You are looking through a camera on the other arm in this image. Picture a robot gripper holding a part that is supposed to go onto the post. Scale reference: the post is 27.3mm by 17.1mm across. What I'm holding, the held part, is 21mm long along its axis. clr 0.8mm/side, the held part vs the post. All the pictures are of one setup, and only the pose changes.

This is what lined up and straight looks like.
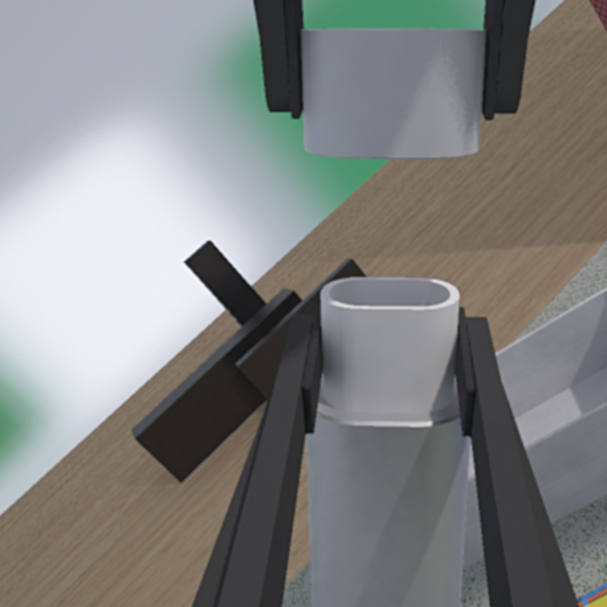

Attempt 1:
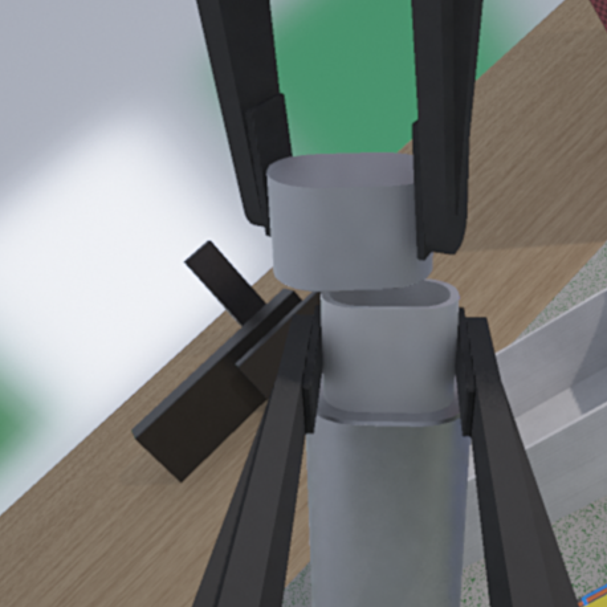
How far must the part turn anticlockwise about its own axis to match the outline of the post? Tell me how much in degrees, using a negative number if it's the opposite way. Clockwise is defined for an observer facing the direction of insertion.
-8

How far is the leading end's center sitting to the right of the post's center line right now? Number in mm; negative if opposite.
-7
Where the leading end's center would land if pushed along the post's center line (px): (353, 284)
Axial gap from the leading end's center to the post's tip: 4 mm

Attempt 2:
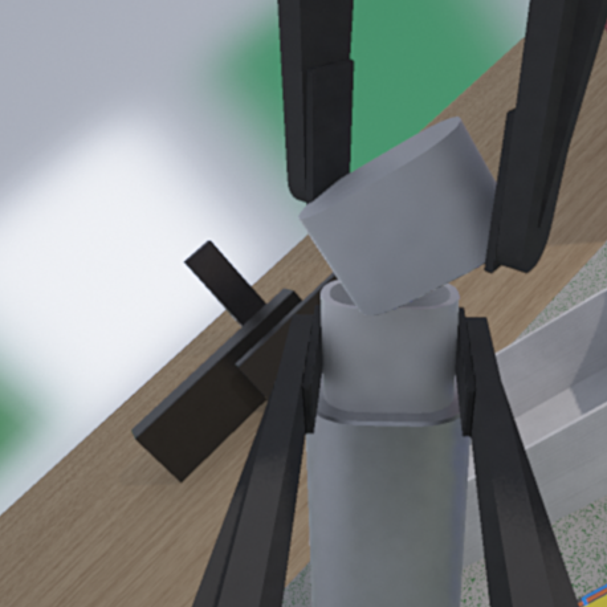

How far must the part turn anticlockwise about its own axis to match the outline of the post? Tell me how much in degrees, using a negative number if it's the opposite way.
7

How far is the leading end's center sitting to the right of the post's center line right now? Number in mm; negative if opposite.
9
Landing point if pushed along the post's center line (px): (435, 316)
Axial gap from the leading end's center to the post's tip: 10 mm
